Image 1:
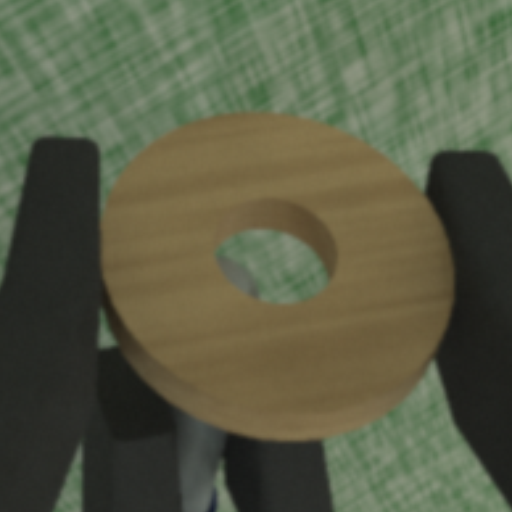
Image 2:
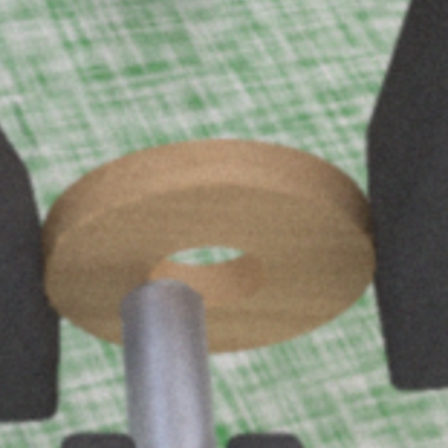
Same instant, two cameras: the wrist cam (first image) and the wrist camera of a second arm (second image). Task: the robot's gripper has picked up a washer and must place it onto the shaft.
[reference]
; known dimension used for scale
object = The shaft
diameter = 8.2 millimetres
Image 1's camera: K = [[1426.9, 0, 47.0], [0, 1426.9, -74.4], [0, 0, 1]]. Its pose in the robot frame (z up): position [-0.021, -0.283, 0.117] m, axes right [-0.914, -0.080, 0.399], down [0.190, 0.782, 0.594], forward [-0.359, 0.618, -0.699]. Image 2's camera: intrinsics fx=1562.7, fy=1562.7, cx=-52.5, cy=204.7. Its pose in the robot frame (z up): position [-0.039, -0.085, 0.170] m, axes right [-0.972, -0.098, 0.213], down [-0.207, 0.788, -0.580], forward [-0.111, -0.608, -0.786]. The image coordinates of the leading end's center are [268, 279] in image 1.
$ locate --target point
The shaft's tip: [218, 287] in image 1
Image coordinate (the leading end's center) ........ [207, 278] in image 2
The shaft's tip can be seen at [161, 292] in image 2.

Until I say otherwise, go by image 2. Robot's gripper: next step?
Swing the washer's rear end 3.9° toward the camera, pivoting on its leading end. Move the washer 4.6 mm left. Then slide it straight on.
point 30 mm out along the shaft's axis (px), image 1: [255, 102]
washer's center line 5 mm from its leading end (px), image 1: [275, 249]
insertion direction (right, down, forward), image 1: [-0.01, 0.68, 0.73]
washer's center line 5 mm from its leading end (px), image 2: [204, 235]
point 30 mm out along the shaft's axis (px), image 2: [142, 43]
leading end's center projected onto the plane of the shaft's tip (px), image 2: [208, 289]
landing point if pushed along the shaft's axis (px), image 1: [266, 286]
